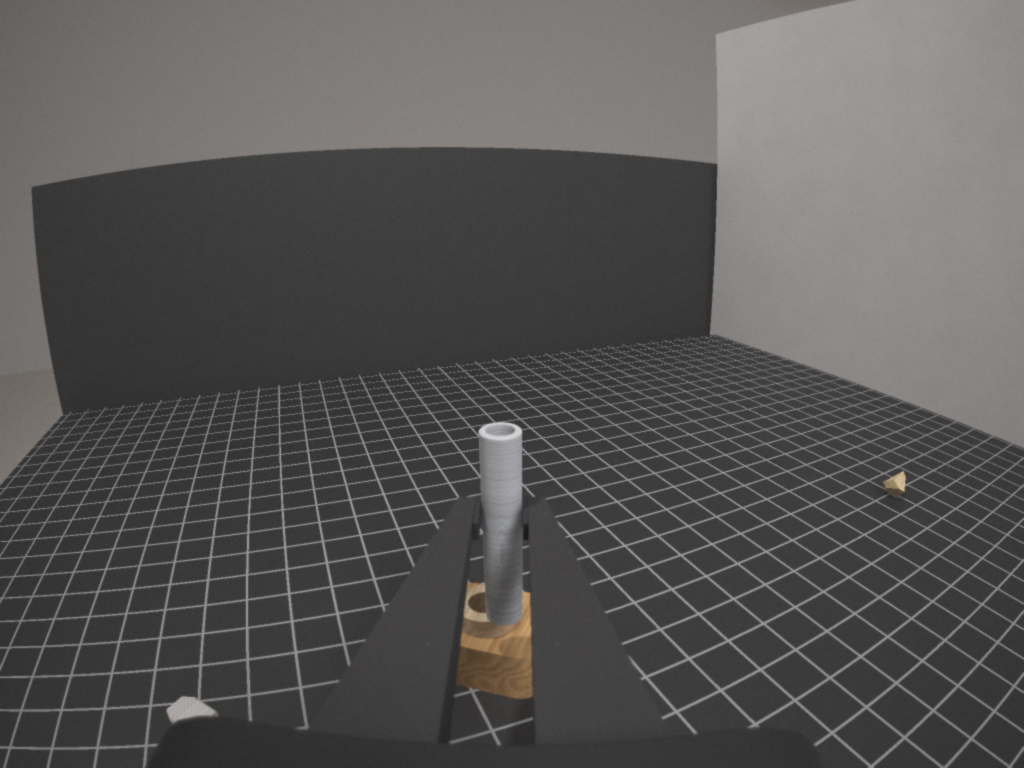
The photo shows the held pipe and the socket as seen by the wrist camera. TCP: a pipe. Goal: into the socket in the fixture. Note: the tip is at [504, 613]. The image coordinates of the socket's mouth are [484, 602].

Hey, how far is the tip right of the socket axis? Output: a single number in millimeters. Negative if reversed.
+7.9
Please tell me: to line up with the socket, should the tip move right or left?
left
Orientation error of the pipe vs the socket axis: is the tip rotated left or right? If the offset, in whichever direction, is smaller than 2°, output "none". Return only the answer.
none
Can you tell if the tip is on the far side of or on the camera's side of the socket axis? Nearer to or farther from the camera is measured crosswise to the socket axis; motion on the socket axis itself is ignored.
camera's side
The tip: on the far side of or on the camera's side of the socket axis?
camera's side
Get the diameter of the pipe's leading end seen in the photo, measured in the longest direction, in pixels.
36 px
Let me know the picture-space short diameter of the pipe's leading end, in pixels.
23 px
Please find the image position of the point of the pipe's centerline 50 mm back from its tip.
[501, 508]
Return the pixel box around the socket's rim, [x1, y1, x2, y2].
[467, 592, 501, 613]
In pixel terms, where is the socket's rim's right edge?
[501, 601]
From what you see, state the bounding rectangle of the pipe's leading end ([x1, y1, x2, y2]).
[486, 602, 522, 625]
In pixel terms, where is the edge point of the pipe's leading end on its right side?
[522, 612]
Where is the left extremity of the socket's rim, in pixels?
[467, 602]
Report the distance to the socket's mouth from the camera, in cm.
25.8 cm
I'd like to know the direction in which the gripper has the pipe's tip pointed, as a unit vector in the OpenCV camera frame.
[0.01, 0.96, 0.29]
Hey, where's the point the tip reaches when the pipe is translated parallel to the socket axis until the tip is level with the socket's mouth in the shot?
[504, 630]
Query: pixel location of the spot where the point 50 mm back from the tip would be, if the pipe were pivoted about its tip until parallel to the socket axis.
[501, 508]
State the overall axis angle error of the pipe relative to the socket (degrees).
0°
